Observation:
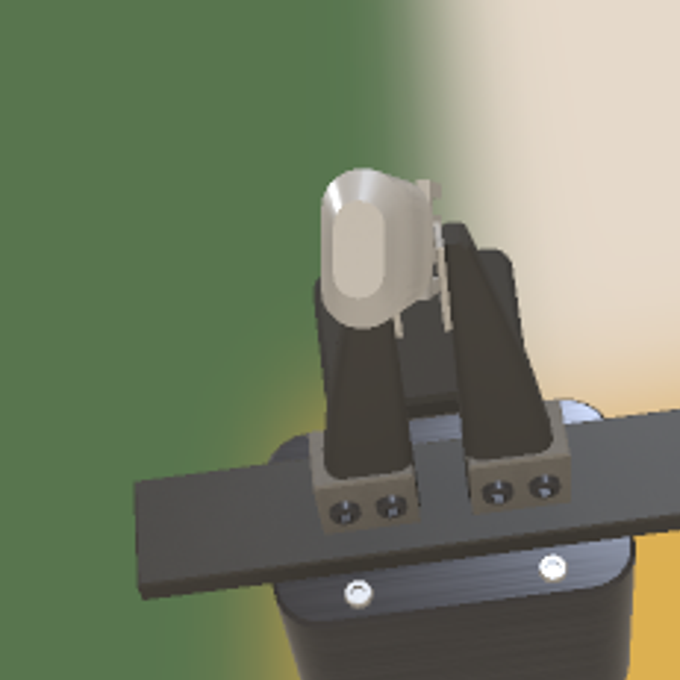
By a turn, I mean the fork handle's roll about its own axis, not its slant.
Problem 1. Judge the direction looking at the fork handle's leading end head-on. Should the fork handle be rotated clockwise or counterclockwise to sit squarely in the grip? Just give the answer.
Counterclockwise

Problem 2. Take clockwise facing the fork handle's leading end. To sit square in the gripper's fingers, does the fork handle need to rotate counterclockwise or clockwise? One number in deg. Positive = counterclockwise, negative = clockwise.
8

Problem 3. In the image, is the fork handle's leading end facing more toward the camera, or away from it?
Toward

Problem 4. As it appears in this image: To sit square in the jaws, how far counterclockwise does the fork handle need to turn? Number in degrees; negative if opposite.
8
